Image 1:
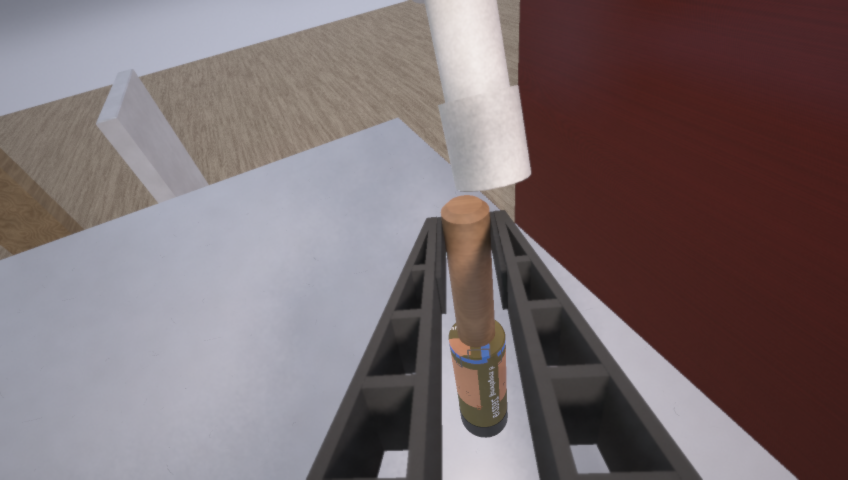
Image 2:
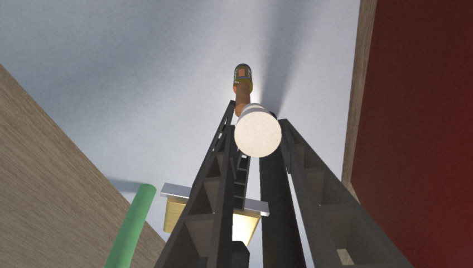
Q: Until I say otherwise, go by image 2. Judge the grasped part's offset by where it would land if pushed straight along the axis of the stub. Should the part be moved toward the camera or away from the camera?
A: toward the camera
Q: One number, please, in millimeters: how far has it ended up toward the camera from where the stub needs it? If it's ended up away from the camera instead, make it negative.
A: -0.9 mm
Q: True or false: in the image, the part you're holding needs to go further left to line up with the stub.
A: True
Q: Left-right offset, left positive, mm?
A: -8.8 mm
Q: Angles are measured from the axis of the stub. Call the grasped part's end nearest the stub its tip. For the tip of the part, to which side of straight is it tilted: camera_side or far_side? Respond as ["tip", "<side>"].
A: ["tip", "far_side"]
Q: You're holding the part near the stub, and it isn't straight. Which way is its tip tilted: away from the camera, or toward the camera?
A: away
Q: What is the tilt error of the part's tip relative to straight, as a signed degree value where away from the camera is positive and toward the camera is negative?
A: +19.5°
